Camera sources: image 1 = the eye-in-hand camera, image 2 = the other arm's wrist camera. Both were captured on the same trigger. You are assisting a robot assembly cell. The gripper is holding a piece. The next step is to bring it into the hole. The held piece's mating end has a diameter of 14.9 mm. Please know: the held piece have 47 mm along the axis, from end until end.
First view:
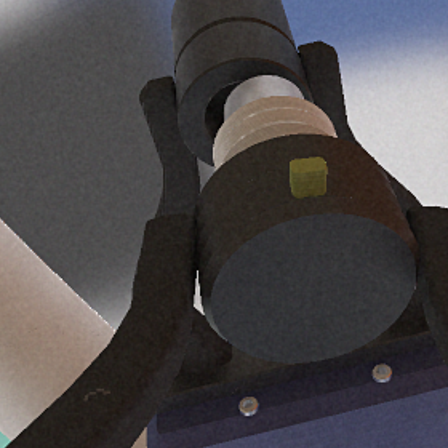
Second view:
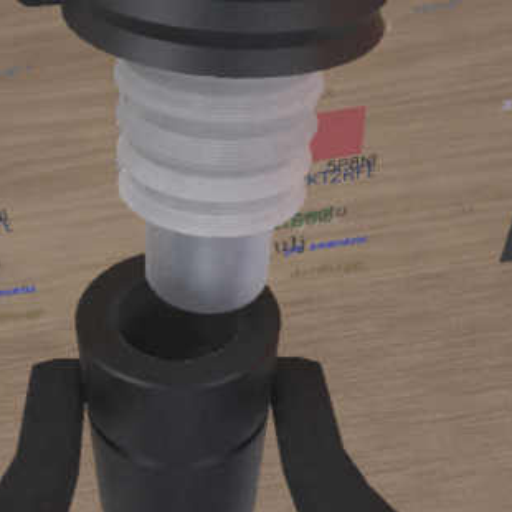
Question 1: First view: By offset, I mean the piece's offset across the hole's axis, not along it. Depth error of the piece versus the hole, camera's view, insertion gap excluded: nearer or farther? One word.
nearer
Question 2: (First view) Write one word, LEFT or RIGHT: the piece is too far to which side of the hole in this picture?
RIGHT
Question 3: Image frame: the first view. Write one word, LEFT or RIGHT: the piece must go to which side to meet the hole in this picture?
LEFT
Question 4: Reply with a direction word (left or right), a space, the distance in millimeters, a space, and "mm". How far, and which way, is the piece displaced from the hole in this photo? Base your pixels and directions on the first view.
right 3.4 mm
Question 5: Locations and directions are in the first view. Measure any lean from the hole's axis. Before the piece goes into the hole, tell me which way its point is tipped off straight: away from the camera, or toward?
Away
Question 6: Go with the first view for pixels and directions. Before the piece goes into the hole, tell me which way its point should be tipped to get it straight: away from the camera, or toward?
Toward
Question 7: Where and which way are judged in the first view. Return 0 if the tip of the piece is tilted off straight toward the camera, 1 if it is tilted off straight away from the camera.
1
